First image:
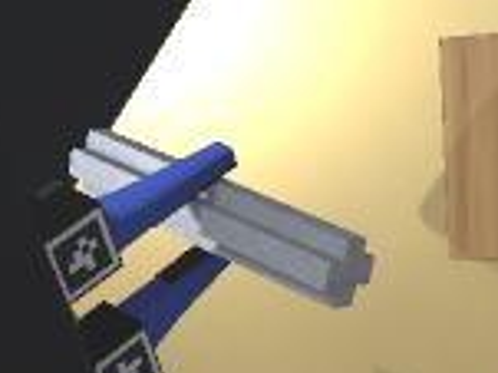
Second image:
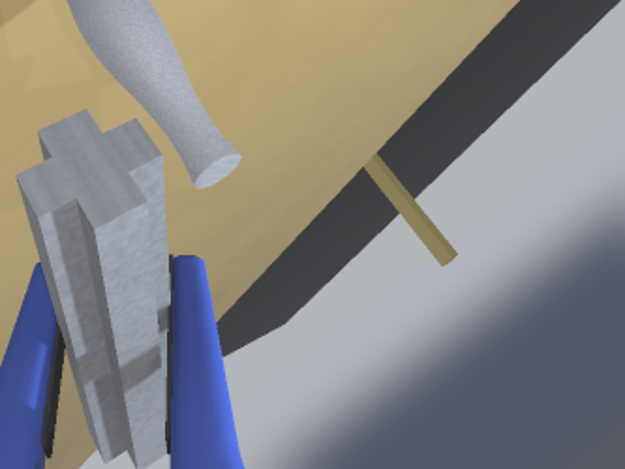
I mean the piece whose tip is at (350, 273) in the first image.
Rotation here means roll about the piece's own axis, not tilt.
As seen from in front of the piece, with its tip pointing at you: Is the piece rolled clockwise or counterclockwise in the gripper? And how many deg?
31° clockwise
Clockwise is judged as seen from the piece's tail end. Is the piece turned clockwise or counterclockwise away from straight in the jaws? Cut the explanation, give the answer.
Counterclockwise
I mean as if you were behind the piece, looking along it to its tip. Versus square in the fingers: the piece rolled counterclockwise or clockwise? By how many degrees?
31° counterclockwise
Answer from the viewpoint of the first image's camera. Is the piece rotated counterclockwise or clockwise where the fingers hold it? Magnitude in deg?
31° clockwise
